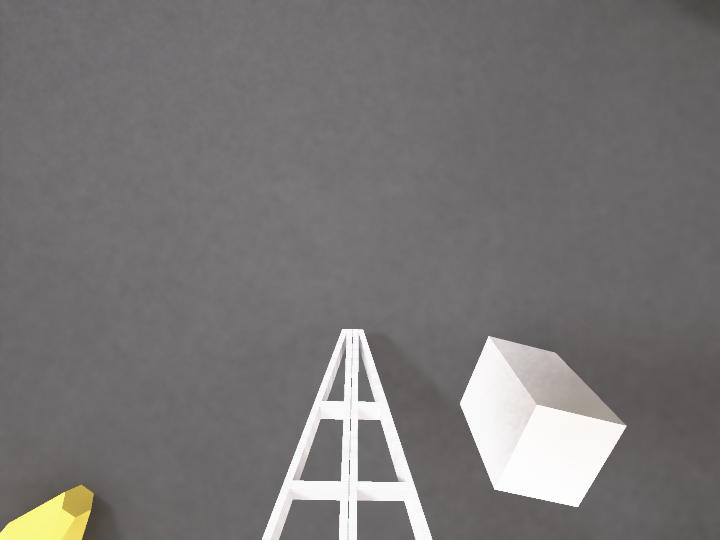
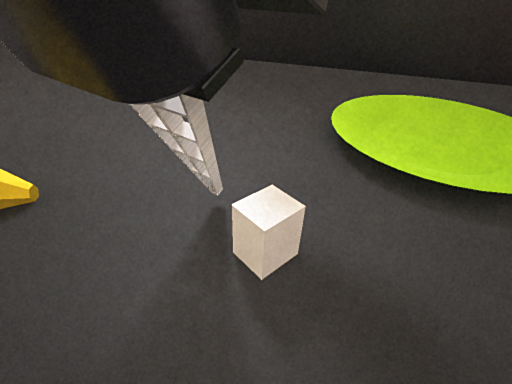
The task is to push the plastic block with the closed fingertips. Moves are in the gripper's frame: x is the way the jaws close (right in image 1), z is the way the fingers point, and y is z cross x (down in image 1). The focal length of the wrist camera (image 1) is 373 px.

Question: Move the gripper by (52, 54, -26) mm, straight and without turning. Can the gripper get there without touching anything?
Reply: Yes.

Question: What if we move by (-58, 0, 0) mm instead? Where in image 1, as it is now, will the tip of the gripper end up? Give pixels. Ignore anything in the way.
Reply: (170, 331)

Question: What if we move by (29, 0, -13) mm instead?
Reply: (449, 373)

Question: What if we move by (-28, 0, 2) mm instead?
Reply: (267, 327)

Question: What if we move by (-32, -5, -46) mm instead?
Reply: (206, 486)
